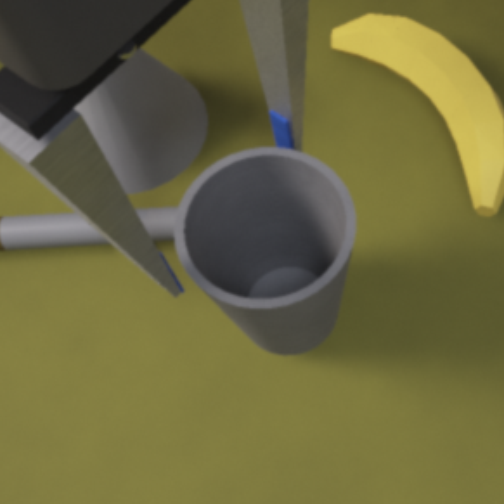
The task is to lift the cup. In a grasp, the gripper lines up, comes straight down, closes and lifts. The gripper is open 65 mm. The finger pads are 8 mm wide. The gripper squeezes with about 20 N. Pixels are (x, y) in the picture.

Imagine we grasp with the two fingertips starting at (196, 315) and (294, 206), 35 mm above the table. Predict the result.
It's held firmly, and lifts cleanly.
